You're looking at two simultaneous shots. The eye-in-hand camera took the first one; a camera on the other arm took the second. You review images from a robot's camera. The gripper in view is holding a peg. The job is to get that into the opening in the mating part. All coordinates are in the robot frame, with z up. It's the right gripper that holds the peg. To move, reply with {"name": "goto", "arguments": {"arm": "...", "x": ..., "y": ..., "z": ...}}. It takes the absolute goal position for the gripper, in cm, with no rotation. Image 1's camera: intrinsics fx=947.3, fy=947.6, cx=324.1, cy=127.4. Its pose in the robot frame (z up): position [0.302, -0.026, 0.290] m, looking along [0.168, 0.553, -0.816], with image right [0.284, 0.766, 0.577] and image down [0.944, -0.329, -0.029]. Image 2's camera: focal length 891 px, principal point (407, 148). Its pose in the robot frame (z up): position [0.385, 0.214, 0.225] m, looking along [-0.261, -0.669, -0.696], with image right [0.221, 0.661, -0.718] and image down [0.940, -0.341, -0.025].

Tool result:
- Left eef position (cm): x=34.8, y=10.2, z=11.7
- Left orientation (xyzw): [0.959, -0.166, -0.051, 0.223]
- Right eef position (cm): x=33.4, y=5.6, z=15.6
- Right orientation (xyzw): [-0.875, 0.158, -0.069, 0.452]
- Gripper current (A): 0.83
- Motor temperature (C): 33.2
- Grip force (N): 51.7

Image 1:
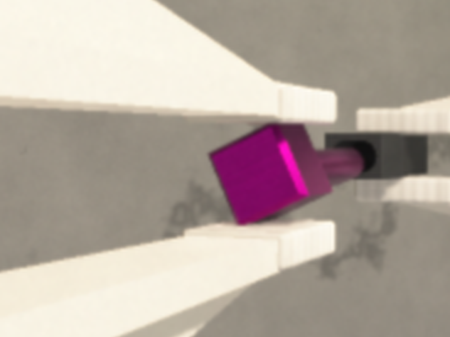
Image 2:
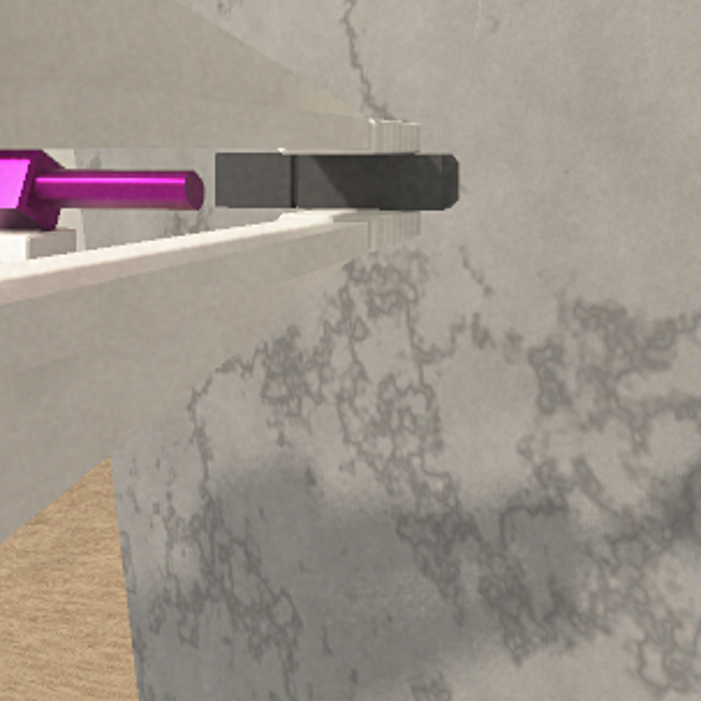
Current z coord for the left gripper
11.7 cm
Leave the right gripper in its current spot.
{"name": "goto", "arguments": {"arm": "right", "x": 33.4, "y": 5.6, "z": 15.6}}
